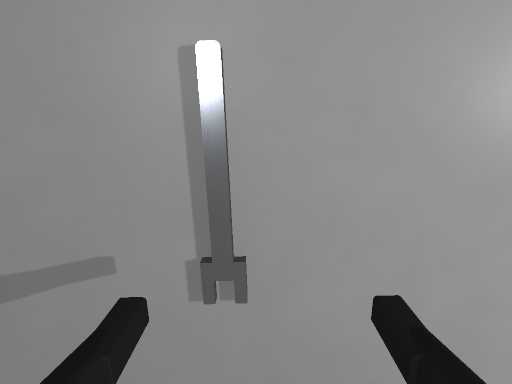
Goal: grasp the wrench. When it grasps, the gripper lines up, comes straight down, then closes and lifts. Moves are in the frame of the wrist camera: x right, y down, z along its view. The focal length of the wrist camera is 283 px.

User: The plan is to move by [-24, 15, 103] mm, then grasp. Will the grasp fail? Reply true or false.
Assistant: false

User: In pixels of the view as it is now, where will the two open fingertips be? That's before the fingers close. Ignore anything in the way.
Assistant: [168, 272] and [282, 271]
